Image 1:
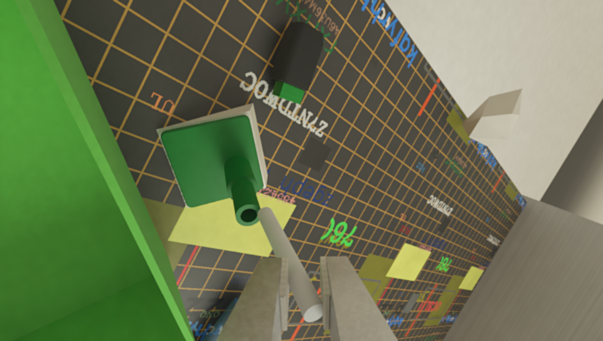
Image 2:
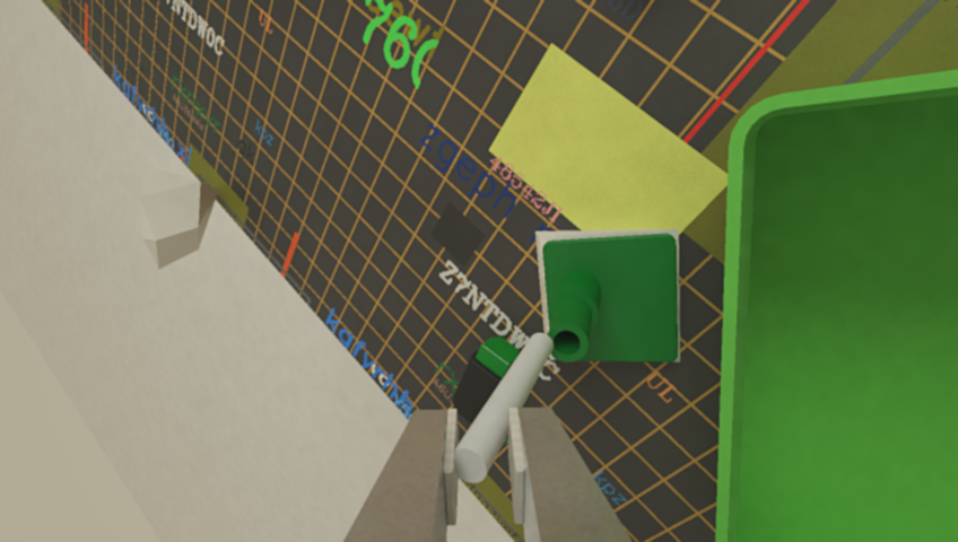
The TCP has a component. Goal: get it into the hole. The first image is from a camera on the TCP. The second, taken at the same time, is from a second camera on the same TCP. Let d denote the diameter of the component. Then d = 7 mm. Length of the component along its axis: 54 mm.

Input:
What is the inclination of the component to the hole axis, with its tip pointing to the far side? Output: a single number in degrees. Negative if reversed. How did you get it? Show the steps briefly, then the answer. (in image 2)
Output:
If it were straight, the component would be seen about 26° from end-on
It's seen about 28° from end-on
Its rear end leans 28 - 26 = 2° to the far side, so its tip points to the near side
Answer: -2
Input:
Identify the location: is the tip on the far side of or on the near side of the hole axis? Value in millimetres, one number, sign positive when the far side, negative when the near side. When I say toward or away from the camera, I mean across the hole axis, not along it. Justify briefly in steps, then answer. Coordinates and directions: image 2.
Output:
Image 2: tip at (541, 344), hole at (566, 342)
Image 1: tip at (264, 213), hole at (248, 215)
Let g be the gap along the axis, d the offset away from image 2's camera, and s the offset to the right in image 2
s ≈ -6.7 mm
In image 2 it looks 2.4 mm out along the axis: 0.42 g + 0.91 d + 0.06 s = 2.4
In image 1 it looks 0.9 mm out along the axis: 0.59 g - 0.76 d - 0.27 s = 0.9
Solving: g = 1.5 mm, d = 2.4 mm
Answer: +2.4
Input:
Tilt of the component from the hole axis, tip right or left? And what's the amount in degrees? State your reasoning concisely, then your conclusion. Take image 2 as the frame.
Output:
Tip at (541, 344)
50 mm back along its center line: (476, 452)
If it were straight, that would be at (499, 456)
The difference has a component of 23.3 px left
At about 5.47 px/mm, that's 23.3 / 5.47 = 4.3 mm
Its rear end leans asin(4.3 / 50) = 5° that way, so its tip points right
Answer: Right, 5 degrees
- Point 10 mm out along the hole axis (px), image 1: (252, 229)
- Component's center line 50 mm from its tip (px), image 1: (309, 302)
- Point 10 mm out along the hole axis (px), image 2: (562, 358)
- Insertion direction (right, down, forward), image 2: [0.28, -0.26, 0.92]
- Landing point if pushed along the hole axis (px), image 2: (541, 342)
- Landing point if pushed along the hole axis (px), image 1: (264, 211)
